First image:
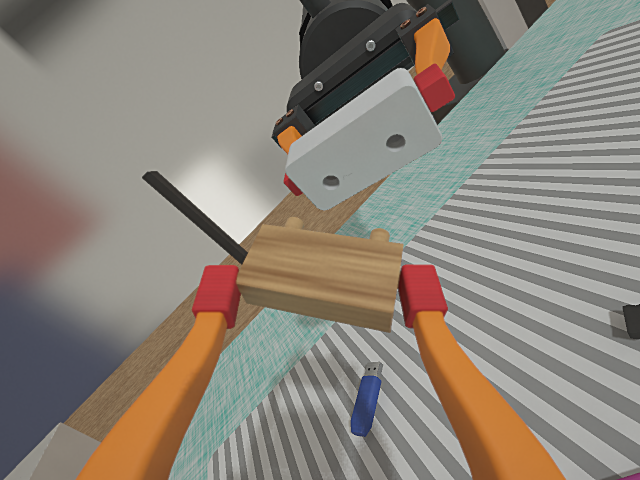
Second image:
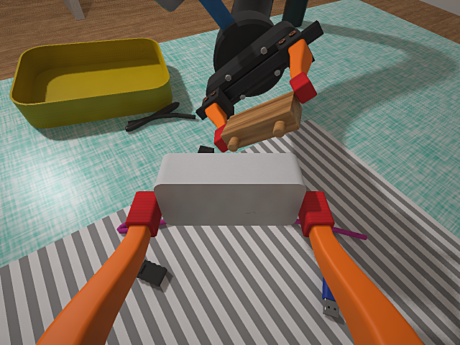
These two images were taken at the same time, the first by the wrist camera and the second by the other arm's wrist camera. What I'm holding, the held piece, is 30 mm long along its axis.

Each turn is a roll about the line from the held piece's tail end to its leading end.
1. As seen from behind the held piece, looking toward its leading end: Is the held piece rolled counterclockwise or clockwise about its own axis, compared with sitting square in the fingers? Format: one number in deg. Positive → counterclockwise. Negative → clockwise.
6
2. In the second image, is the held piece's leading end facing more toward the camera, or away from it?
Toward
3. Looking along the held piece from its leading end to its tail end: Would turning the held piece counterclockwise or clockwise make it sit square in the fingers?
Counterclockwise
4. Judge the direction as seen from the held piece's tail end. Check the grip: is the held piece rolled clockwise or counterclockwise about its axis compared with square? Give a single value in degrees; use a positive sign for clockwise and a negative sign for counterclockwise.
-6
